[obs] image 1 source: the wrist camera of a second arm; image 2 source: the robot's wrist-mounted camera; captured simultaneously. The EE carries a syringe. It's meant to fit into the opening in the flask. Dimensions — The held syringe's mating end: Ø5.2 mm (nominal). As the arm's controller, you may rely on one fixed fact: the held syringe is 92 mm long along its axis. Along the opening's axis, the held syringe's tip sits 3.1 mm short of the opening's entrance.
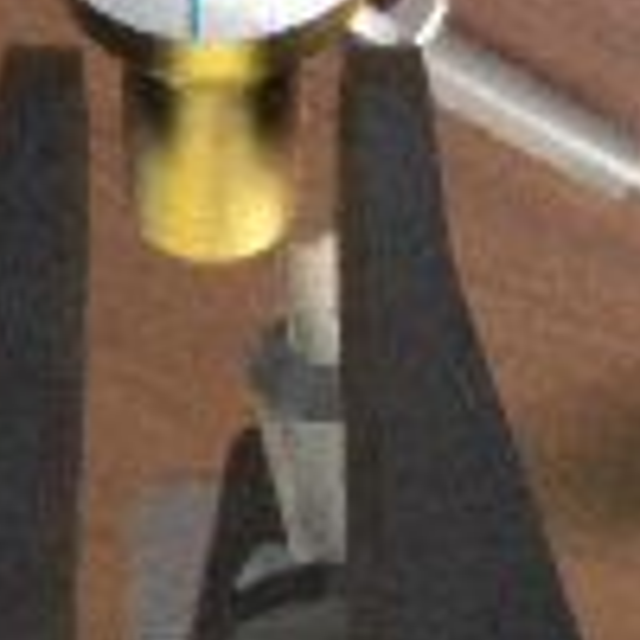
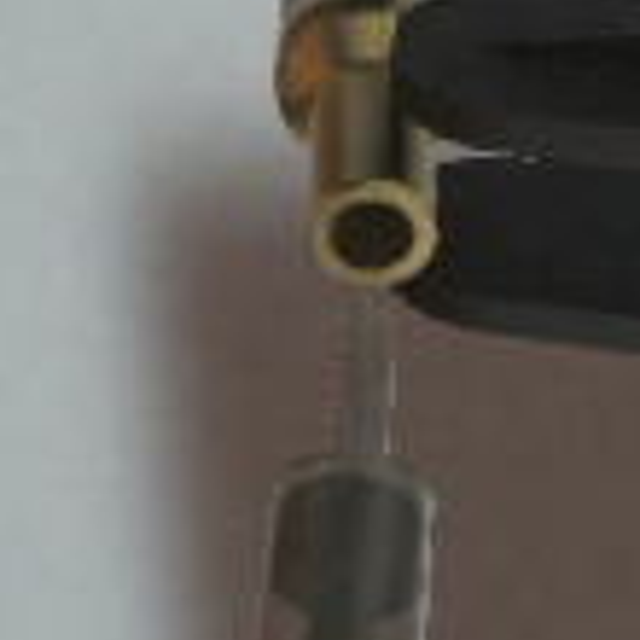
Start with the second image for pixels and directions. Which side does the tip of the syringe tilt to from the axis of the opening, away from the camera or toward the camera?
toward
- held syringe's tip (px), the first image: (305, 221)
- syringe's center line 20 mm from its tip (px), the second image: (353, 497)
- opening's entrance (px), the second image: (371, 236)
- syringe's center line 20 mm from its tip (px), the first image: (326, 350)
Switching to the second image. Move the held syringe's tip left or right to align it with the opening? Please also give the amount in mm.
0.2 mm right
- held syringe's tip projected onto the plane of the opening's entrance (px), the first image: (306, 196)
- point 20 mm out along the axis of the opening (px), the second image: (373, 391)
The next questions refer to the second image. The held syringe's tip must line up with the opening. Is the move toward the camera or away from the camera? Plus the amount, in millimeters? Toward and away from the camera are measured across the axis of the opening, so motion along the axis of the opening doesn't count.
6.2 mm toward
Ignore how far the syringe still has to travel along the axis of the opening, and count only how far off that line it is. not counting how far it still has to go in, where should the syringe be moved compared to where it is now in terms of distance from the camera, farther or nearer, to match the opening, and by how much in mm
nearer, 6.2 mm
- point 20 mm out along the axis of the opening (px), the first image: (212, 346)
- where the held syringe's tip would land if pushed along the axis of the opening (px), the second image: (370, 293)
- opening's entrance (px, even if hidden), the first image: (212, 195)
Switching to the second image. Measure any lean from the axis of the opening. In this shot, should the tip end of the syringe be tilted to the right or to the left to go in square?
It should be tilted to the left.
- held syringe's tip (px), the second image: (370, 315)
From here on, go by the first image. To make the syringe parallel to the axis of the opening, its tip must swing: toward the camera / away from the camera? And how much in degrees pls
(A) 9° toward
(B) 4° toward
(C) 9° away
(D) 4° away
D
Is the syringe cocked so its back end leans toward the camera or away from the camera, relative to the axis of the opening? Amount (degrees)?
4° away
